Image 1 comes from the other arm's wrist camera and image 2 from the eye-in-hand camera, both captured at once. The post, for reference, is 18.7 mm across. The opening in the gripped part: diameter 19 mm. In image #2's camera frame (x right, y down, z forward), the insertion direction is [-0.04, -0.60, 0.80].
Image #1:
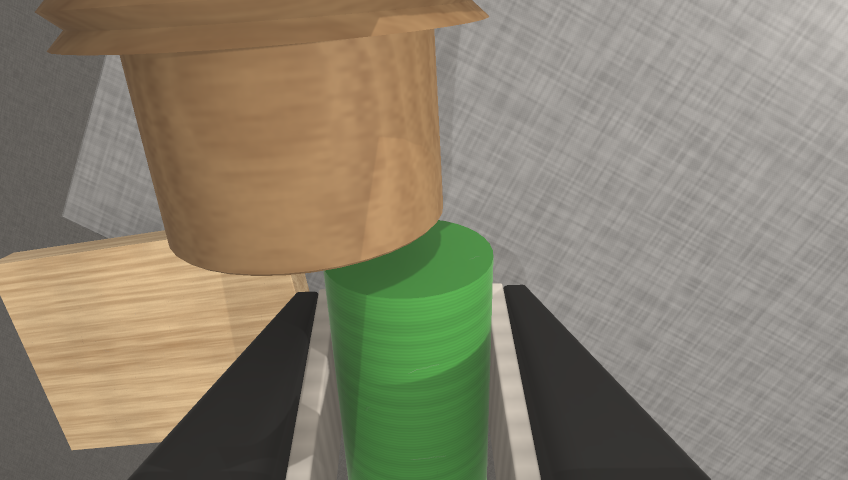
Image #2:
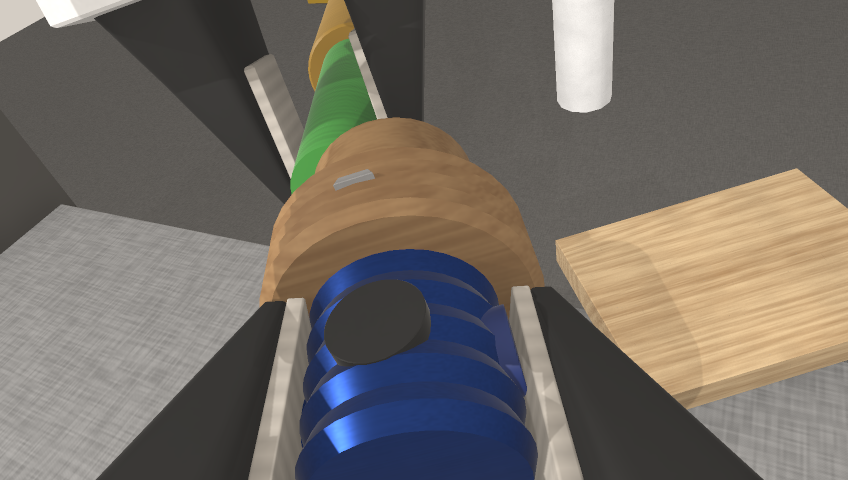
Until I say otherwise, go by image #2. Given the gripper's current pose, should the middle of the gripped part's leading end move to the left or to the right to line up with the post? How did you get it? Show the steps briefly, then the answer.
Leading end at (394, 189), post at (341, 189)
Gap along the axis ≈ 4.6 mm
Pushed straight on, it lands at (394, 176)
Its miss has a component of 52.3 px to the right
Scale that way ≈ 5.41 px/mm
Offset = 52.3 / 5.41 = 9.7 mm
=> left
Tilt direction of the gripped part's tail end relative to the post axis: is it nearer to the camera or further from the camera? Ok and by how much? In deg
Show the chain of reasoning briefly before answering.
If it were straight, the gripped part would be seen about 32° from end-on
It's seen about 34° from end-on
Its tail end leans 34 - 32 = 2° further from the camera, so its leading end points nearer to the camera
=> further, 2°
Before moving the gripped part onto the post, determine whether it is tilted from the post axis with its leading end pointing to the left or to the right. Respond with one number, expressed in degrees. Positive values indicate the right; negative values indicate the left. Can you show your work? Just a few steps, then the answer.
Leading end at (394, 189)
50 mm back along its center line: (415, 440)
If it were straight, that would be at (394, 432)
The difference has a component of 22.1 px to the right
At about 9.05 px/mm, that's 22.1 / 9.05 = 2.4 mm
Its tail end leans asin(2.4 / 50) = 3° that way, so its leading end points to the left
=> -3
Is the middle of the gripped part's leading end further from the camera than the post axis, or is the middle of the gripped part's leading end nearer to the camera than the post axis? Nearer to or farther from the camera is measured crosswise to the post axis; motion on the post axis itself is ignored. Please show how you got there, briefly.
Image #2: leading end at (394, 189), post at (341, 189)
Image #1: leading end at (310, 215), post at (407, 253)
Let g be the gap along the axis, d the offset away from image #2's camera, and s the offset to the right in image #2
s ≈ 9.7 mm
In image #2 it looks -1.3 mm out along the axis: 0.53 g + 0.84 d - 0.07 s = -1.3
In image #1 it looks 4.5 mm out along the axis: 0.89 g + 0.42 d + 0.2 s = 4.5
Solving: g = 4.6 mm, d = -3.6 mm
=> nearer
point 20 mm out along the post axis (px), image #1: (399, 66)
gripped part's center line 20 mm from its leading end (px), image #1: (280, 17)
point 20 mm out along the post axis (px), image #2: (331, 255)
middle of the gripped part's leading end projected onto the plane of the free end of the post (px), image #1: (315, 253)
